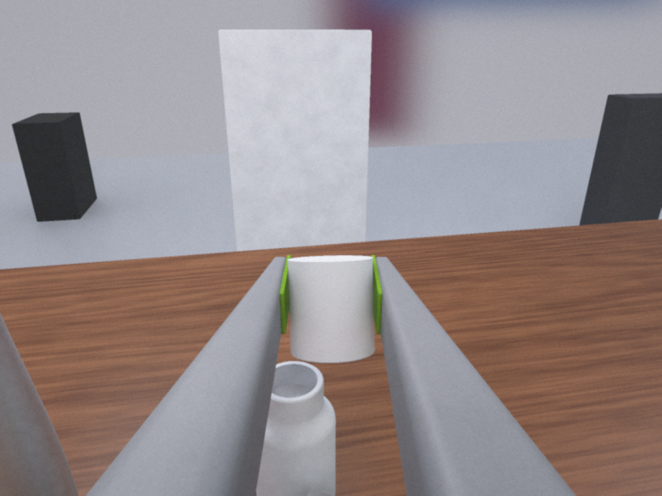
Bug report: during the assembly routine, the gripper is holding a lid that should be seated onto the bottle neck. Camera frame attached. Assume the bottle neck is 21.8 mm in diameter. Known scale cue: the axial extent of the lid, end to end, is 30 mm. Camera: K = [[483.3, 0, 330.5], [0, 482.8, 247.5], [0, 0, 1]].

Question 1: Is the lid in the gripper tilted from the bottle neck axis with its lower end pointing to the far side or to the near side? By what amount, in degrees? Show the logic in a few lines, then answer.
If it were straight, the lid would be seen about 54° from end-on
It's seen about 75° from end-on
Its upper end leans 75 - 54 = 21° to the far side, so its lower end points to the near side
Answer: 21 deg to the near side
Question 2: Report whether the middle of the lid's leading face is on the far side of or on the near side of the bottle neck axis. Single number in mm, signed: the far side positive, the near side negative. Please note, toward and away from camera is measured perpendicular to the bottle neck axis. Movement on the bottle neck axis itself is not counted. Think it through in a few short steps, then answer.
Lower end at (332, 351), bottle neck at (291, 379)
Gap along the axis ≈ 16.2 mm
Pushed straight on, it lands at (332, 392)
Its miss has a component of 13.6 px to the near side
Scale that way ≈ 1.97 px/mm
Offset = 13.6 / 1.97 = 6.9 mm
Answer: -6.9
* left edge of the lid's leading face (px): (290, 353)
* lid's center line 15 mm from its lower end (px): (331, 304)
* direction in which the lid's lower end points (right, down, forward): [0.03, 1.00, 0.05]
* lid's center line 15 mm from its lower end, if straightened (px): (332, 310)
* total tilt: 21 deg
